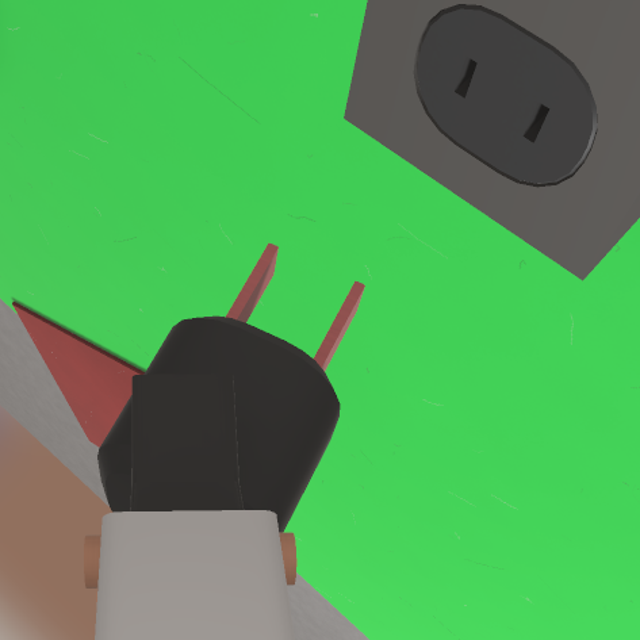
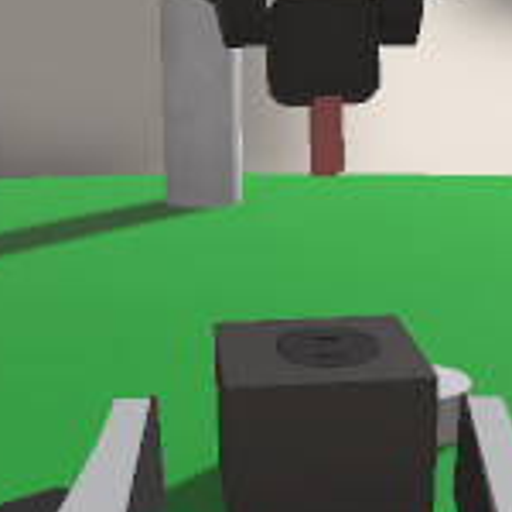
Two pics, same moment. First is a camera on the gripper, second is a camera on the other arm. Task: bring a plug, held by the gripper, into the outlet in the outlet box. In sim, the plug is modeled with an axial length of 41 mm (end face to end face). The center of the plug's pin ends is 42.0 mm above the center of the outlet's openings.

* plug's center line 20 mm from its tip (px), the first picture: (250,391)
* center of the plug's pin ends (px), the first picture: (314,275)
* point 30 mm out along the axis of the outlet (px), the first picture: (373,224)

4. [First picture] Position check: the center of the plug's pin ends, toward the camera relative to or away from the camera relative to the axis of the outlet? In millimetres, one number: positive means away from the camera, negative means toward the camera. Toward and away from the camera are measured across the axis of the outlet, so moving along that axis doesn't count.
0.3
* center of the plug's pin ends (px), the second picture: (327,174)
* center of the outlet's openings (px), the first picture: (500,100)
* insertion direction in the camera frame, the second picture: [0.01, 0.93, 0.36]
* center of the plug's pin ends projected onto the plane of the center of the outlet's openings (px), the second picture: (328,347)

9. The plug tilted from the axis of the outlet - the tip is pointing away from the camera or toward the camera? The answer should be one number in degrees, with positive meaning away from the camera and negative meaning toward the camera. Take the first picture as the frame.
5

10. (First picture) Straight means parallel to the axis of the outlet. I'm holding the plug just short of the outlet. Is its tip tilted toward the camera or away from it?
Away from the camera.
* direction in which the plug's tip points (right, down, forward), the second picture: [0.04, 0.99, 0.11]
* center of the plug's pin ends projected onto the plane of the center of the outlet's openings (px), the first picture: (495,97)
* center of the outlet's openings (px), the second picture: (327,346)
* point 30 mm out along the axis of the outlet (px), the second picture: (327,224)

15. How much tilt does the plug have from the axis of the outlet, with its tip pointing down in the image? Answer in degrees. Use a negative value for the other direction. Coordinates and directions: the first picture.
-14

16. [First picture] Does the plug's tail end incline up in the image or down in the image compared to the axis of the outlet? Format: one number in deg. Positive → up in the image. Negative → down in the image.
-14

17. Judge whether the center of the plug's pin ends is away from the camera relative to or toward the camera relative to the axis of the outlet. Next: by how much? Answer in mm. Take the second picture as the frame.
toward, 0.8 mm

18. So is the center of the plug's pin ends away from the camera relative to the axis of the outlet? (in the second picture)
no
